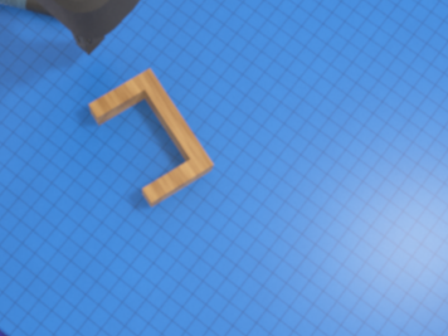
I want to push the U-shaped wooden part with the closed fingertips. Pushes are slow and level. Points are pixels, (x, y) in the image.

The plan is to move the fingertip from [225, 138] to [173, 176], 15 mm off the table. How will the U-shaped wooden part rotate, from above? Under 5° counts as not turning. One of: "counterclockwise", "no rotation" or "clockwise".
clockwise
